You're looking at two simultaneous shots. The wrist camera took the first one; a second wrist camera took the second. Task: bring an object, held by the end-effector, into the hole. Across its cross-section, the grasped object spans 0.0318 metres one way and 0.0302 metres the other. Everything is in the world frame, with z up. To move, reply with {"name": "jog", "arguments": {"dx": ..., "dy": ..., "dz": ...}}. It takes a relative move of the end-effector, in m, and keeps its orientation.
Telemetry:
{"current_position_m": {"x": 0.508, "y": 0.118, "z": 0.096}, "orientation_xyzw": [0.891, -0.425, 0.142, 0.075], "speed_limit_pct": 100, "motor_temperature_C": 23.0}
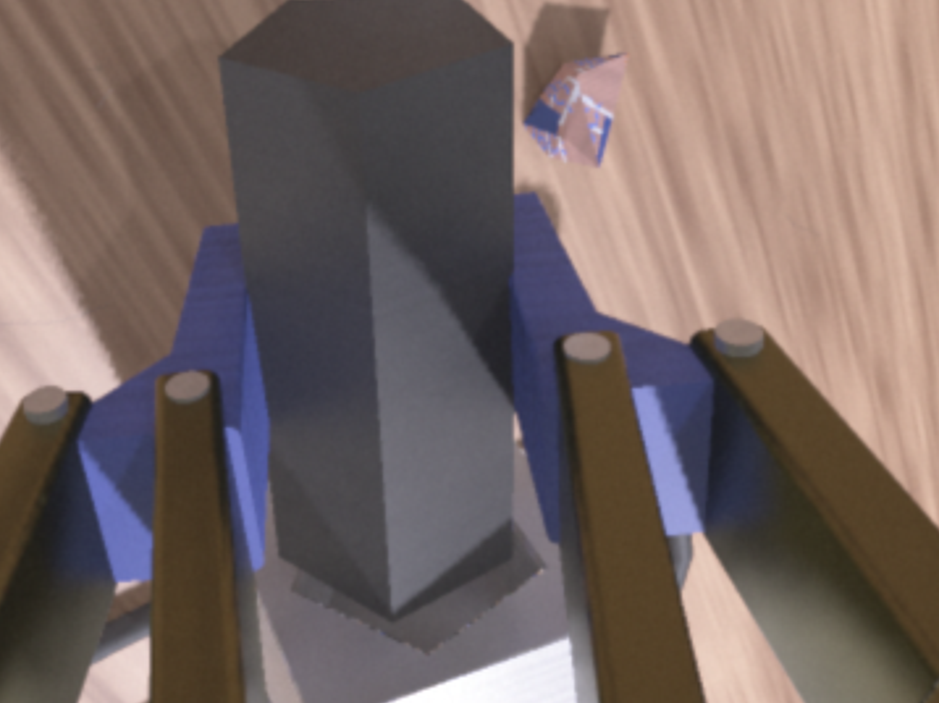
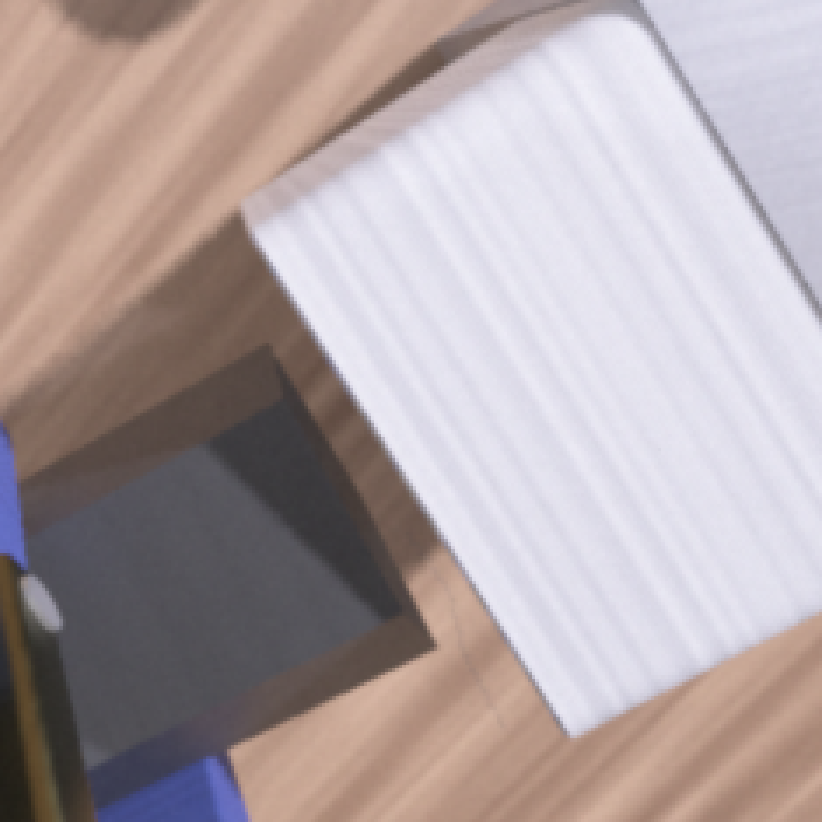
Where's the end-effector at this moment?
{"x": 0.508, "y": 0.118, "z": 0.096}
